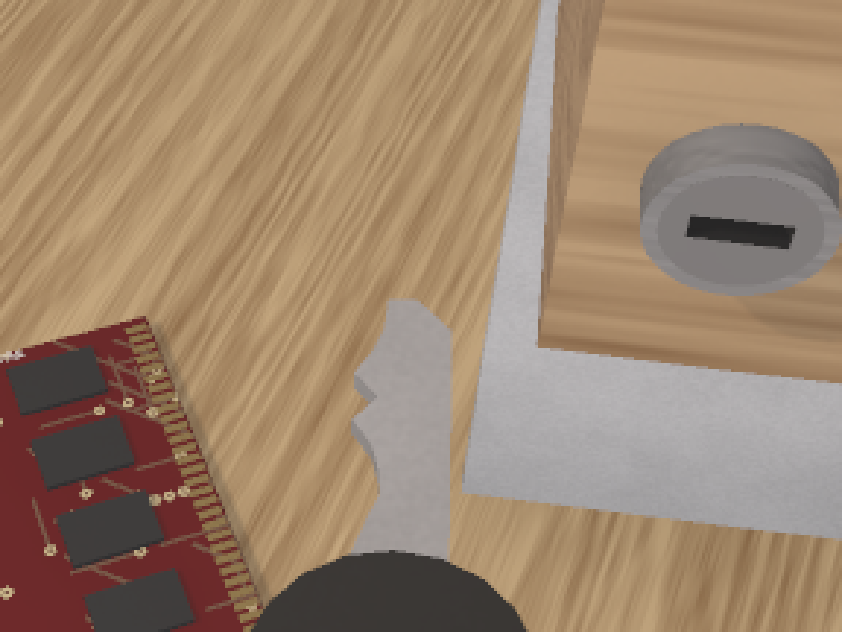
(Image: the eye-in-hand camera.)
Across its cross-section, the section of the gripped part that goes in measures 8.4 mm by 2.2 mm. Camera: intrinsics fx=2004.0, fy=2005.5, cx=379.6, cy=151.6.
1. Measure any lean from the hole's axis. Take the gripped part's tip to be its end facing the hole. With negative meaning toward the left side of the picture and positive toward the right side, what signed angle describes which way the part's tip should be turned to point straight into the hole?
+3.8°
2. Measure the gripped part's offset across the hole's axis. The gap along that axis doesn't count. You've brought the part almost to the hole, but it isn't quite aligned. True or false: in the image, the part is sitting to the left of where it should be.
True
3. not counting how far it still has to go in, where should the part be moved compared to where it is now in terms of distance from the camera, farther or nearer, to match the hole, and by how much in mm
nearer, 0.8 mm
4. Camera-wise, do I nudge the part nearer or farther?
nearer
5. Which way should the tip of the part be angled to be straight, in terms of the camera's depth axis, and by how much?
Away from the camera, 3.4°
